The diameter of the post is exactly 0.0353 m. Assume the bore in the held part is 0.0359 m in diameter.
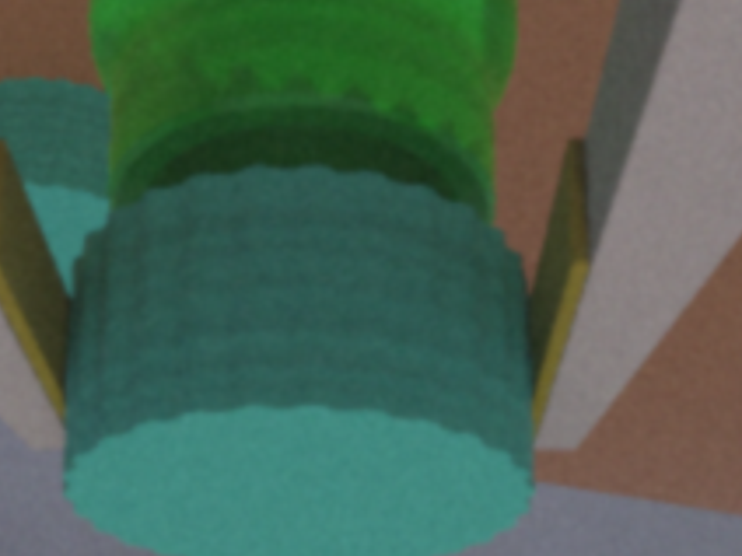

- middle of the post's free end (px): [302, 222]
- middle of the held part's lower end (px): [301, 298]
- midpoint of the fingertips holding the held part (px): [304, 405]
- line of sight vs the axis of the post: 59 degrees
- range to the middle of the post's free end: 13.4 cm
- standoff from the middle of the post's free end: 8.3 mm
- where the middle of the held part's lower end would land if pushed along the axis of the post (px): [302, 214]
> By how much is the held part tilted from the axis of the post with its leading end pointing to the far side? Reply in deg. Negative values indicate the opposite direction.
0
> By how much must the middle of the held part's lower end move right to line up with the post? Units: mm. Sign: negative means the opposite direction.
0.0
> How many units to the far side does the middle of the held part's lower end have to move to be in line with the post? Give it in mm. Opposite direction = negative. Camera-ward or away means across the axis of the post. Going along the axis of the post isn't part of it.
1.3
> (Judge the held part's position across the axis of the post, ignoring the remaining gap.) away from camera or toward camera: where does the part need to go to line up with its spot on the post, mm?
away from camera, 1.3 mm
